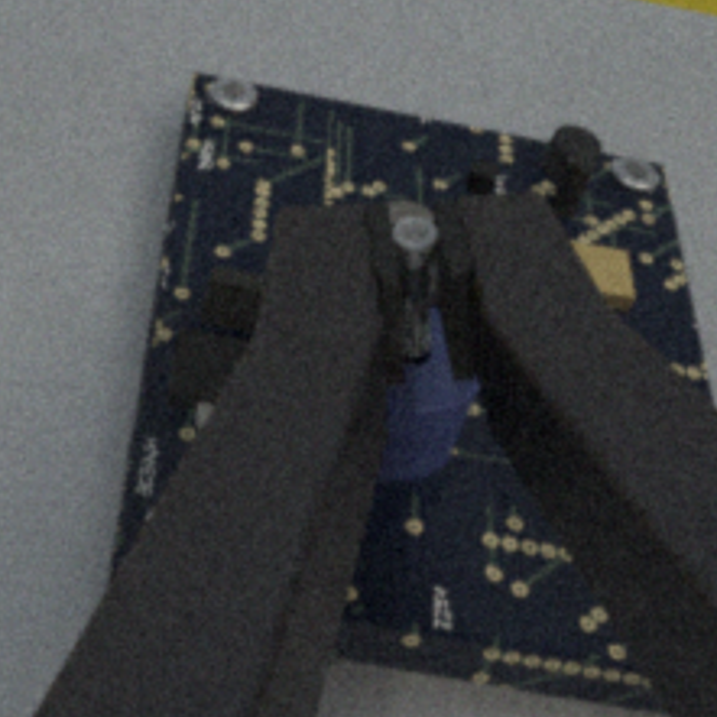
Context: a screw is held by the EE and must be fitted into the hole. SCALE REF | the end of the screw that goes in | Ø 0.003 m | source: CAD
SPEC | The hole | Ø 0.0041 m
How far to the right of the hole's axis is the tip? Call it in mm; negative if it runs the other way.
0
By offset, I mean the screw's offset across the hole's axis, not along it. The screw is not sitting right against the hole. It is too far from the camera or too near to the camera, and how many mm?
Too near to the camera, by 1 mm.
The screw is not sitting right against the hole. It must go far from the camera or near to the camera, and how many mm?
Far from the camera, by 1 mm.
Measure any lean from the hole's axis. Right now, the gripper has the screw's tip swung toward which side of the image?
Right
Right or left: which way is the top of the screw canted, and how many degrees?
Left, 13 degrees
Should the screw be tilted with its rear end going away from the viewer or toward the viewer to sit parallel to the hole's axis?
away
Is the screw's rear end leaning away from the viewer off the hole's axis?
no
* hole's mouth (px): (411, 350)
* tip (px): (416, 345)
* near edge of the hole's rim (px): (406, 364)
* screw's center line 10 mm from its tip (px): (415, 279)
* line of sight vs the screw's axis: 39°
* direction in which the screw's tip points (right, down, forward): [0.06, 0.75, 0.66]
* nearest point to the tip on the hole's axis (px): (415, 339)
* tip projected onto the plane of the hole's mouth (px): (412, 356)
